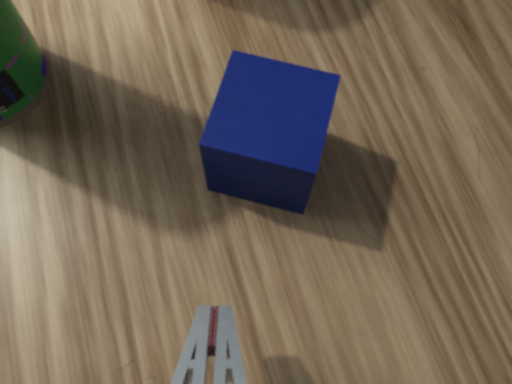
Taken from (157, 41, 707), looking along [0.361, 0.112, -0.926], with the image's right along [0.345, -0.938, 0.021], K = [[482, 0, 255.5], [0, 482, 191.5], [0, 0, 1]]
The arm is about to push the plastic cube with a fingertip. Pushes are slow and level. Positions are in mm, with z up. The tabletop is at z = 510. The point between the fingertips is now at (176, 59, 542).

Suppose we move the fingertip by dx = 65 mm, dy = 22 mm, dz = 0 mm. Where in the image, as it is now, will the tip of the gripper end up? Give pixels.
(224, 130)

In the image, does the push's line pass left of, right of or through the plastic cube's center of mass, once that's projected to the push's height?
Left of it

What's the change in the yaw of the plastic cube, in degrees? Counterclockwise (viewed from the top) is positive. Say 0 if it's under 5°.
-22

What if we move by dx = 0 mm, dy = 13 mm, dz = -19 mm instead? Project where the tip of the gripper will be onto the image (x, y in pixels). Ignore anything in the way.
(186, 306)

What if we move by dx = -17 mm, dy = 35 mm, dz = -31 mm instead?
(119, 332)
